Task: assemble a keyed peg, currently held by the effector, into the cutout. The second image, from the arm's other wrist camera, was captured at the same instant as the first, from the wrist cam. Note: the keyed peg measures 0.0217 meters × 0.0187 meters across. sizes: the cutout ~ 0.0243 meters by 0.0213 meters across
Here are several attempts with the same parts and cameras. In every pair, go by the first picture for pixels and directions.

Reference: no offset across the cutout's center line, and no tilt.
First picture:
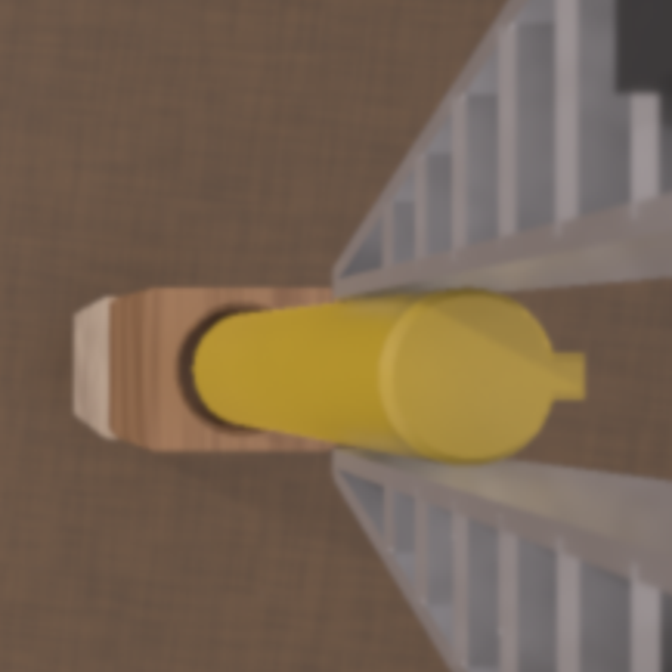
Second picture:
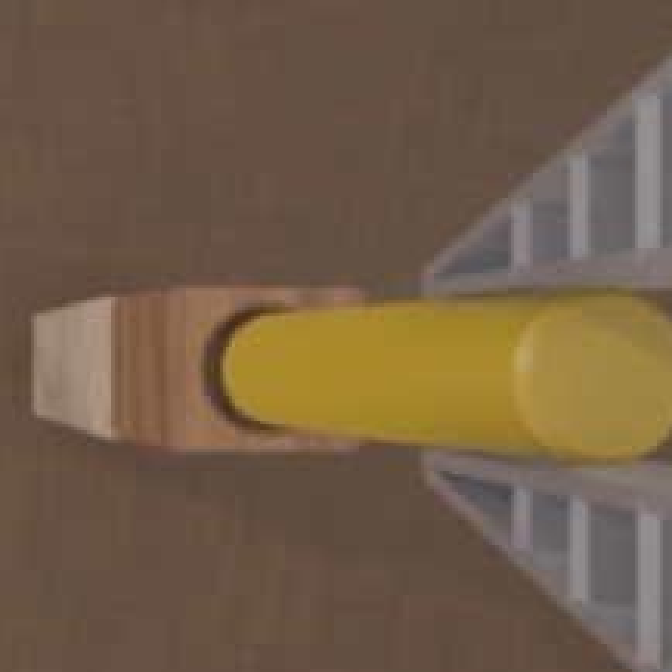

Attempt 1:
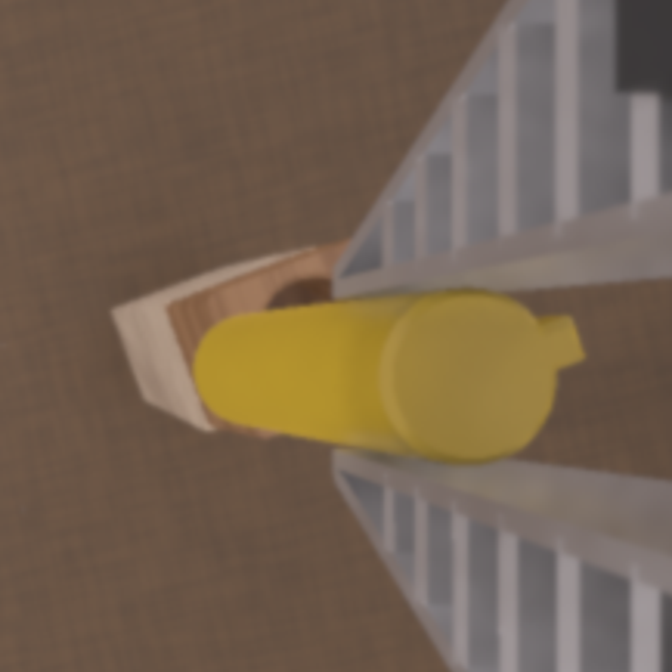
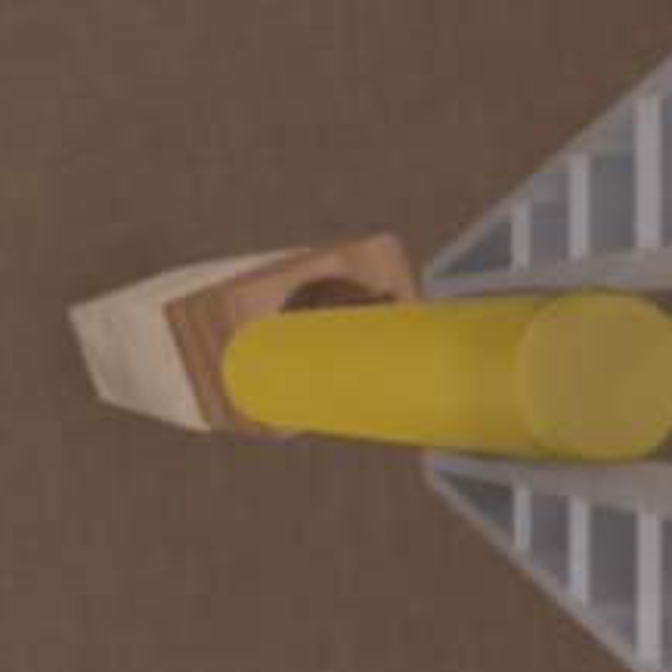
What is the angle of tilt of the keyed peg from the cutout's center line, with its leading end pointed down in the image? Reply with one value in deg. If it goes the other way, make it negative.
0

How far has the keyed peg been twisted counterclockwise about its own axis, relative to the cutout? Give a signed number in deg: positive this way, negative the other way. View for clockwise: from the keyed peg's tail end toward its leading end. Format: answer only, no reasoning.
-1

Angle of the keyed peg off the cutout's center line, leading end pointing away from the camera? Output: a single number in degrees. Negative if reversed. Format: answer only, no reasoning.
0

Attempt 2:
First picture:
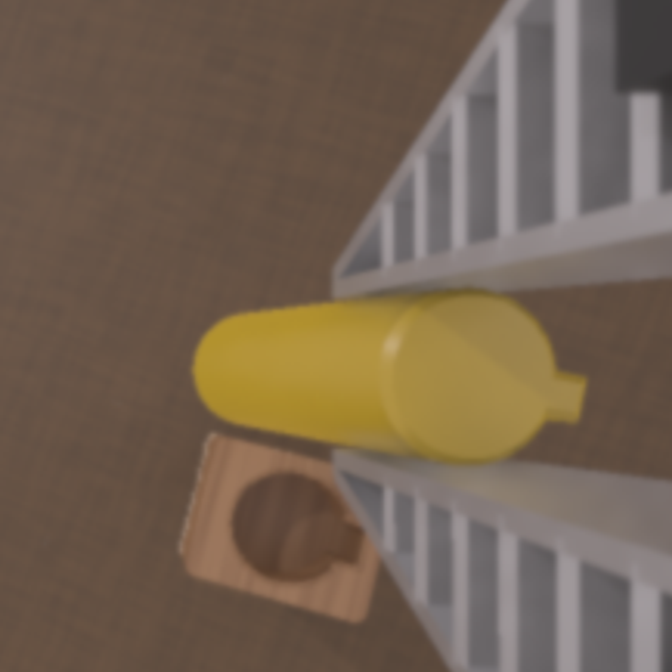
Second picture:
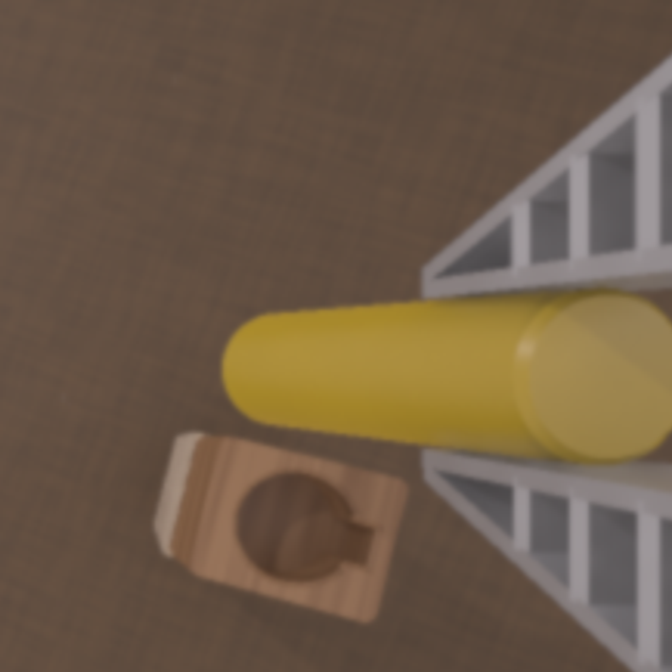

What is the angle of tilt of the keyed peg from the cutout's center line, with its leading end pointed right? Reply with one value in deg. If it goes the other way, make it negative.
-15

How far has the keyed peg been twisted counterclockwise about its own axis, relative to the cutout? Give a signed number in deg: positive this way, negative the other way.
3

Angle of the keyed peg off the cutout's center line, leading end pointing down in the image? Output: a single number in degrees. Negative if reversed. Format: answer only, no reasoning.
-4

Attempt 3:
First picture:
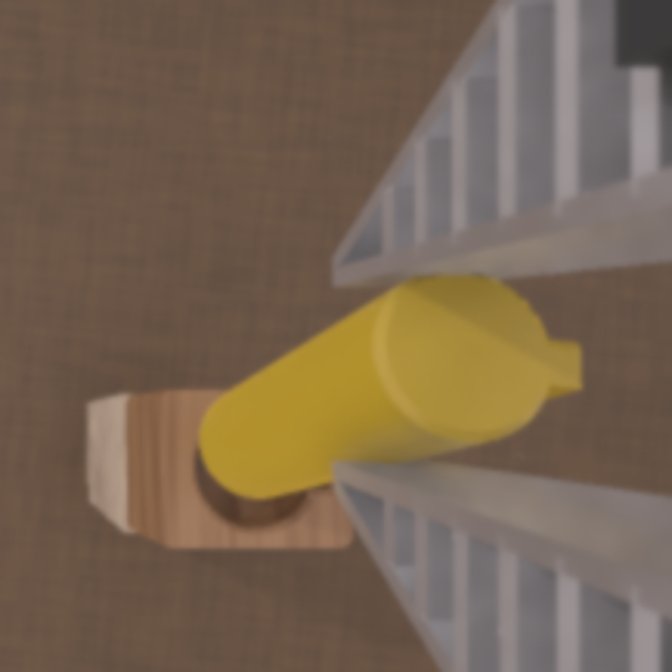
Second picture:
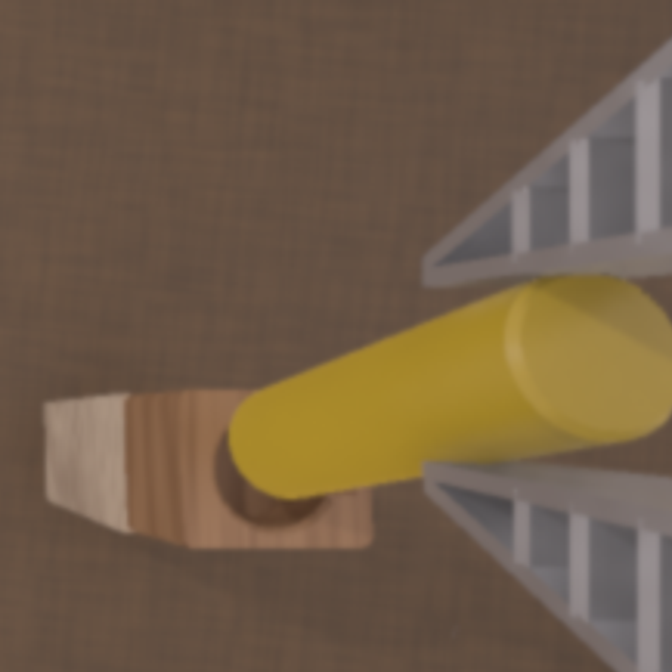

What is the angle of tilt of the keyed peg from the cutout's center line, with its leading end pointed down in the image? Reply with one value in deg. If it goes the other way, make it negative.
9

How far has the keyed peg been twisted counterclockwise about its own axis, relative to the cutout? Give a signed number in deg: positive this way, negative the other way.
-7

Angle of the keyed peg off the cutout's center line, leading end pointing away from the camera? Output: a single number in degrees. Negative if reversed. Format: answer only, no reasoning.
1
